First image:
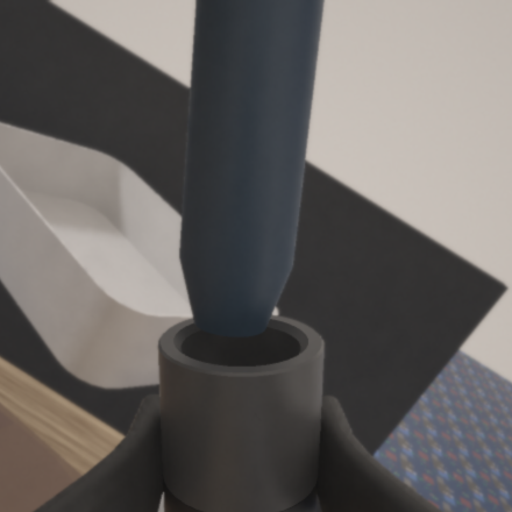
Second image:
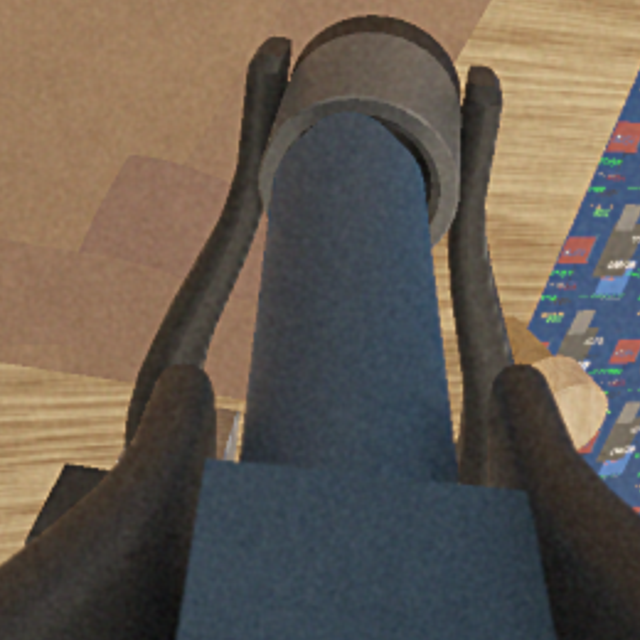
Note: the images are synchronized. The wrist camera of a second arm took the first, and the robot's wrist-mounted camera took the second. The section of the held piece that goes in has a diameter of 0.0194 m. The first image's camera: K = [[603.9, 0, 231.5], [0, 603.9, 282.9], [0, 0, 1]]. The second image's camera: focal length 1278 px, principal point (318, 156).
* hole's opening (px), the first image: (240, 338)
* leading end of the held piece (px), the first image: (230, 323)
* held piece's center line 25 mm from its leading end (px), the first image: (243, 180)
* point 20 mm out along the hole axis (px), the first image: (241, 220)
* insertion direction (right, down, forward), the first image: [0.00, 0.96, 0.29]
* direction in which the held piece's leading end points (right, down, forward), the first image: [-0.09, 0.96, 0.27]
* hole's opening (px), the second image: (358, 189)
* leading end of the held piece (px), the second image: (348, 155)
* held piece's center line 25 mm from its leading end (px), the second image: (348, 246)
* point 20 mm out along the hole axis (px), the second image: (344, 262)
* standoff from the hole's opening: 0.0007 m
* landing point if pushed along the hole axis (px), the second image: (348, 152)
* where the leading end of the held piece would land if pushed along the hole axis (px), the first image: (230, 327)

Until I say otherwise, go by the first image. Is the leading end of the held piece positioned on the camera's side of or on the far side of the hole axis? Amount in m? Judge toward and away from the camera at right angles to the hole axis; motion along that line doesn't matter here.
0.0053 m to the far side

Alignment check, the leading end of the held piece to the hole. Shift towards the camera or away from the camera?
towards

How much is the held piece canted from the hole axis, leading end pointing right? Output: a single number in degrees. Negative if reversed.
-5

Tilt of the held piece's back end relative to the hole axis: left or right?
right

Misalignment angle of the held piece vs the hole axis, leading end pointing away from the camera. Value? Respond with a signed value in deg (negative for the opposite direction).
-1
